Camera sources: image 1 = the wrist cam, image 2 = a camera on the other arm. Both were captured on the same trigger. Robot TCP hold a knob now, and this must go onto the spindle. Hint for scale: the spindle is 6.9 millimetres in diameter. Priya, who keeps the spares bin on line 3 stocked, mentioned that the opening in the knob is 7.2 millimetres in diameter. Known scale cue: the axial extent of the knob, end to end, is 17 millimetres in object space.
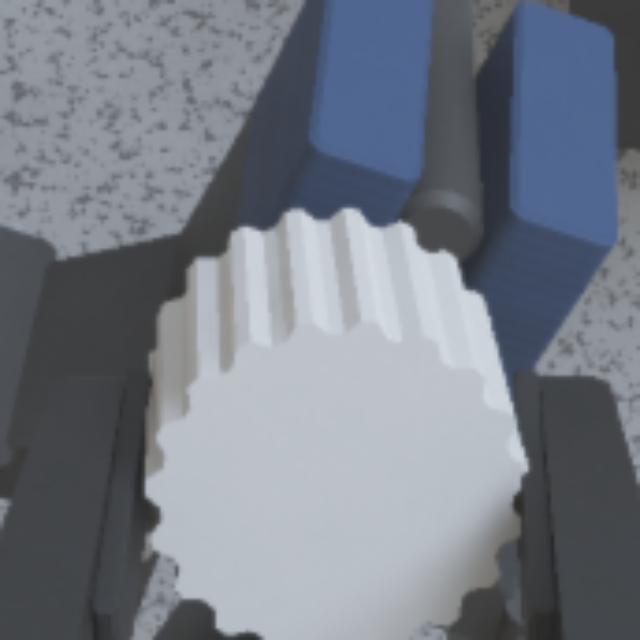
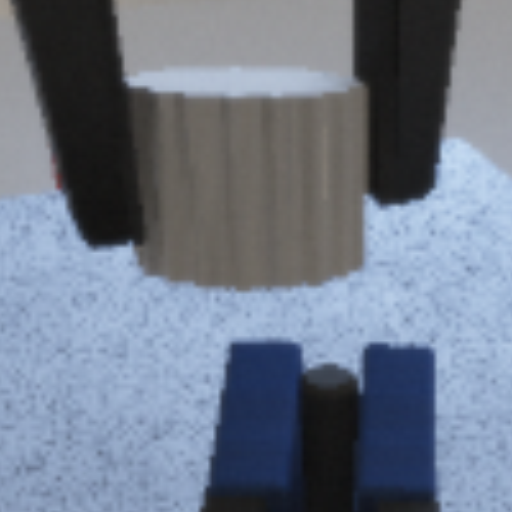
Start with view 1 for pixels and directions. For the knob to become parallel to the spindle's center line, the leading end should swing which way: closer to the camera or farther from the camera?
closer
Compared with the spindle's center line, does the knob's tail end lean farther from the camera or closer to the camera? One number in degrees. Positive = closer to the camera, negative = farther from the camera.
10.3
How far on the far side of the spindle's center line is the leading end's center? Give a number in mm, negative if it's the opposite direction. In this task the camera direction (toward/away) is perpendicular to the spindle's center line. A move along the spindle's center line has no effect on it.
0.5
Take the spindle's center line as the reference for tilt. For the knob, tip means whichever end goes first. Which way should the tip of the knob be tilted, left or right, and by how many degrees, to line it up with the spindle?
Right, 4.5 degrees
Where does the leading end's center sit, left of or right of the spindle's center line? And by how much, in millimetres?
7.9 mm left
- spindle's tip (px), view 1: x=436, y=235
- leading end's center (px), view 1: x=323, y=368
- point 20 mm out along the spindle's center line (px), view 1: x=440, y=404
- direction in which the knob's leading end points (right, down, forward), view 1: [-0.08, -0.32, 0.94]
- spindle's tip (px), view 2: x=328, y=375
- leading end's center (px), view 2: x=252, y=260
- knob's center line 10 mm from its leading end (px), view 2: x=248, y=159
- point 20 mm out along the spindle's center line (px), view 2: x=322, y=206
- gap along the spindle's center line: 15.5 mm
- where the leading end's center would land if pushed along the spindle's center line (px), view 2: x=262, y=389
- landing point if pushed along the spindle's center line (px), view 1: x=328, y=240
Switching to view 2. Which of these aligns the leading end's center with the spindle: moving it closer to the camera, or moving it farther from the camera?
farther
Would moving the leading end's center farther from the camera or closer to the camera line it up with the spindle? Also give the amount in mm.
2.6 mm farther
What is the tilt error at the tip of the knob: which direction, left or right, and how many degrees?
Left, 1.6°
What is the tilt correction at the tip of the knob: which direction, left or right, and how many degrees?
Right, 1.6°
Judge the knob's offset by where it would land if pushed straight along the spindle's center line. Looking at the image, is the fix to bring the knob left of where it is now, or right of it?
The fix is to bring it right.
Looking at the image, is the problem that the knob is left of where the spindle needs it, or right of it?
It's left of it.
